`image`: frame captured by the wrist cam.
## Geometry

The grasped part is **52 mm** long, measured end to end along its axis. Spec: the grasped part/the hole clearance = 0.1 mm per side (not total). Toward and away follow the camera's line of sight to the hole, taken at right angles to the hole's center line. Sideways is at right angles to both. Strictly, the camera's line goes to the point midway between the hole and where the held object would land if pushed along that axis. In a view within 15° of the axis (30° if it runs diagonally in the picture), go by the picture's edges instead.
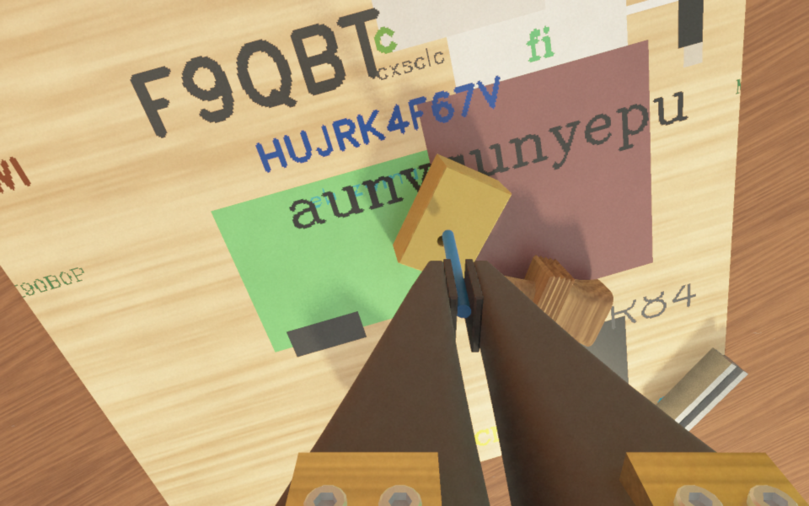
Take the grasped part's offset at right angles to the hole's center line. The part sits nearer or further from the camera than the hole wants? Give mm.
Nearer, 3.6 mm.
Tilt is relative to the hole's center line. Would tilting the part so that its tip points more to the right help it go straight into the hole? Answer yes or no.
no
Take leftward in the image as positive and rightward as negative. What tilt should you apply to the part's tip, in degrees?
7°
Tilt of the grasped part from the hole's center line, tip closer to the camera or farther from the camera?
farther
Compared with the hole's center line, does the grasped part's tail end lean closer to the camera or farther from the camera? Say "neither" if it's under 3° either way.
closer
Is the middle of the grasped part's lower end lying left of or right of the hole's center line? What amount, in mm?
right, 2.6 mm
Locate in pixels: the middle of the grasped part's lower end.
[447, 235]
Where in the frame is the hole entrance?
[443, 240]
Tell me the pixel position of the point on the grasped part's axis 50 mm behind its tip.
[462, 307]
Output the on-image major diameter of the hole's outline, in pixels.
12 px
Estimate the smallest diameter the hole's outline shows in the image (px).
11 px
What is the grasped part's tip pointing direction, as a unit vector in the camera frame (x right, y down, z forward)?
[0.00, -0.42, 0.91]
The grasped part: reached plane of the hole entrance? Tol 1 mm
no
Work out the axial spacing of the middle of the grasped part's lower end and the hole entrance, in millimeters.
4.8 mm
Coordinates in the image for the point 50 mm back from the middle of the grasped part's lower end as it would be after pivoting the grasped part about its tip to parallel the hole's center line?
[488, 308]
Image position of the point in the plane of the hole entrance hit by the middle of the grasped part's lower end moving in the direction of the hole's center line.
[445, 229]
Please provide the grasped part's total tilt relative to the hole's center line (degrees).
8°
